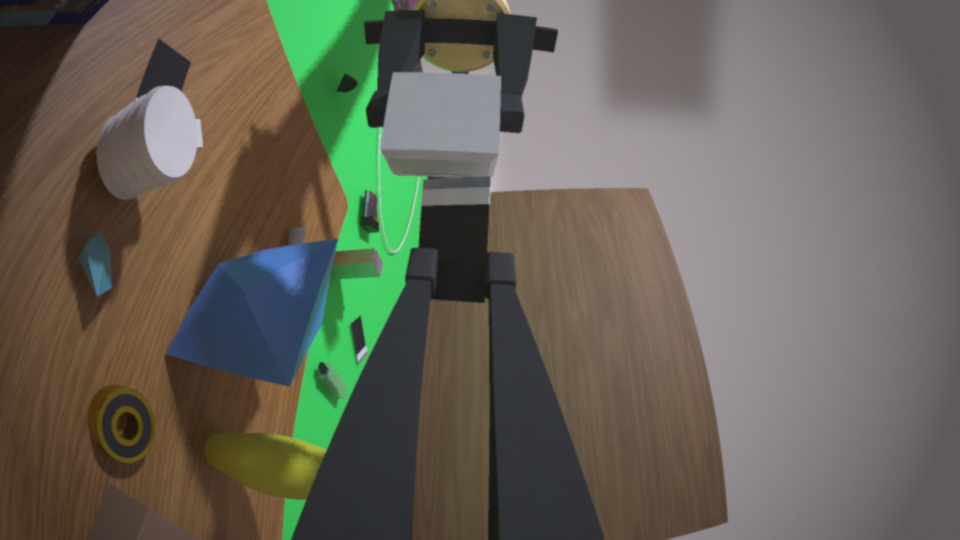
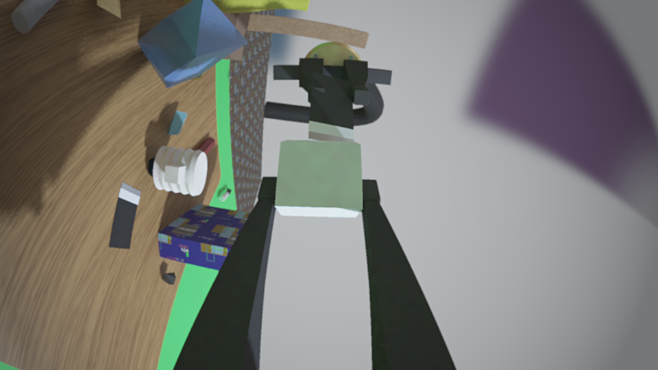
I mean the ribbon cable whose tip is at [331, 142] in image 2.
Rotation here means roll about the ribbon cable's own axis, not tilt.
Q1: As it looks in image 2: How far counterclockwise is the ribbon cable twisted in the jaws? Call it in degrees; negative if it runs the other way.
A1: -19.2
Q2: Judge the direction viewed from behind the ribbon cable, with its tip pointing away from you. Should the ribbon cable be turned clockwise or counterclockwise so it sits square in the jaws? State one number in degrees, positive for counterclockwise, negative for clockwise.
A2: -19.2
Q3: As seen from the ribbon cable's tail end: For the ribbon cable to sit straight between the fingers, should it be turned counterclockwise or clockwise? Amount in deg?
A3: clockwise, 19.2°
